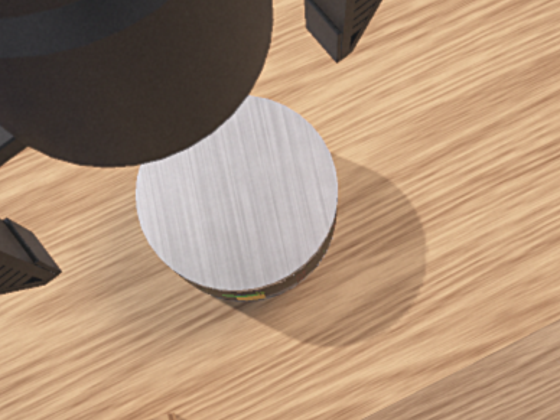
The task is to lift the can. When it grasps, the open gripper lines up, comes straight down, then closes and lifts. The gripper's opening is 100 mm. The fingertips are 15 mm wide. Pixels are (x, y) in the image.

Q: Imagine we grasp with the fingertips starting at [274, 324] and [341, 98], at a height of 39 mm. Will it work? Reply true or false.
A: false
